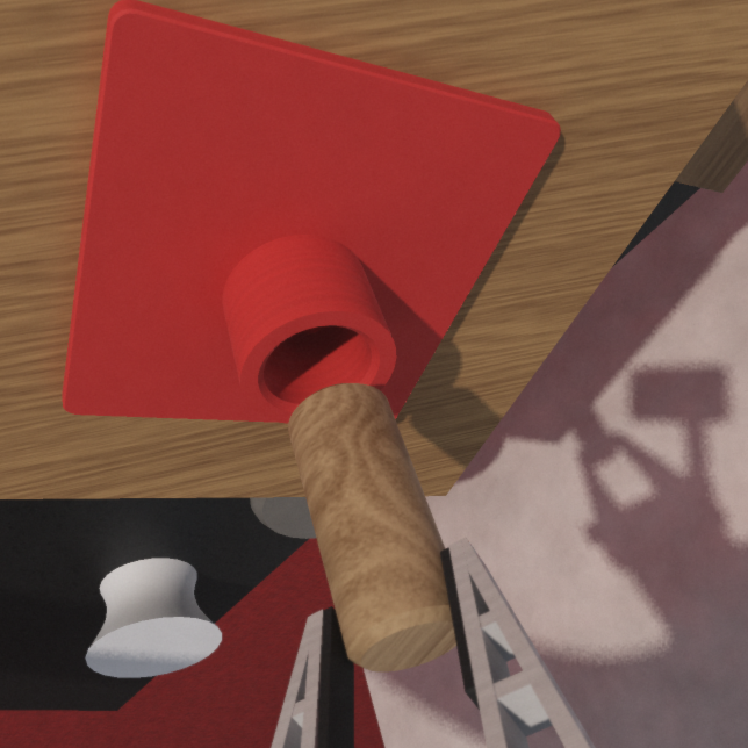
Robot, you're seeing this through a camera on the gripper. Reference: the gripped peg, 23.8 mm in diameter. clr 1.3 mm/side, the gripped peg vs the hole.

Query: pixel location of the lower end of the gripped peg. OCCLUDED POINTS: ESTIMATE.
(337, 412)
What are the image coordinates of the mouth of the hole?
(319, 372)
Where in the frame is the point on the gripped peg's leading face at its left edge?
(296, 426)
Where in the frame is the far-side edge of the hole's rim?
(330, 405)
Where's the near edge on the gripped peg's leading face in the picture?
(328, 386)
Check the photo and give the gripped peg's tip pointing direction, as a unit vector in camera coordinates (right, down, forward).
[-0.25, -0.74, 0.62]
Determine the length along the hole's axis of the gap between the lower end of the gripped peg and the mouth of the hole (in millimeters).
11 mm
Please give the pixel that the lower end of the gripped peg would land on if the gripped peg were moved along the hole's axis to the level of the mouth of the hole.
(325, 377)
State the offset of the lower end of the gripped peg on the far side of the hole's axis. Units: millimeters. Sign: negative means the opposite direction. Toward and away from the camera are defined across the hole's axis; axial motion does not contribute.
2
